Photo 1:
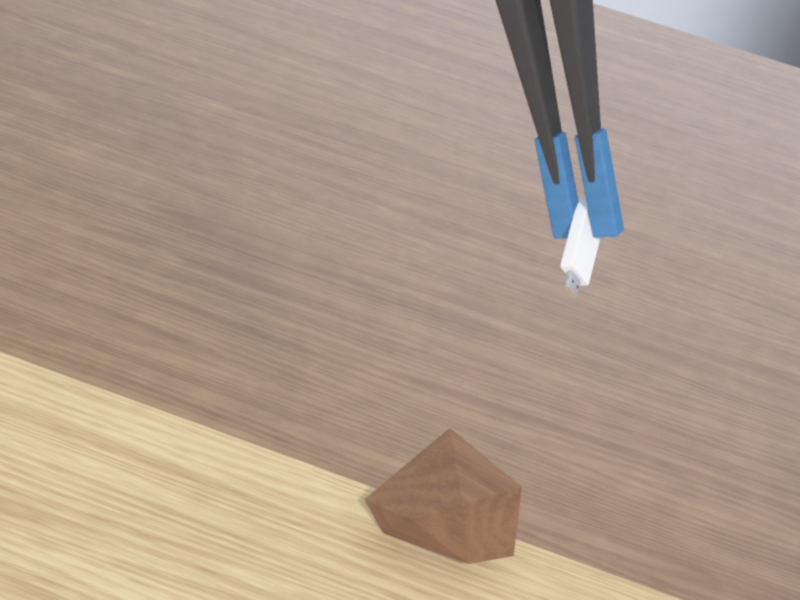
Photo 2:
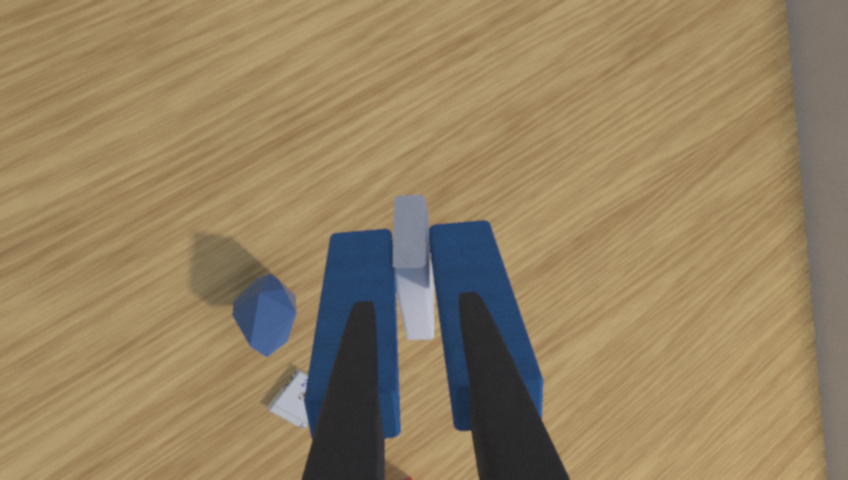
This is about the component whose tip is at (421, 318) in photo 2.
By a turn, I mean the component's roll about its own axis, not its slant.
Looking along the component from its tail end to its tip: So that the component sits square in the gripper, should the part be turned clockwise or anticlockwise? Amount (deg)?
4° anticlockwise

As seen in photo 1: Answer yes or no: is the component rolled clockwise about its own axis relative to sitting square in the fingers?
No

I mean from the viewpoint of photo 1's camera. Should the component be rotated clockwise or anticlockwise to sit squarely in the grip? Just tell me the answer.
Clockwise
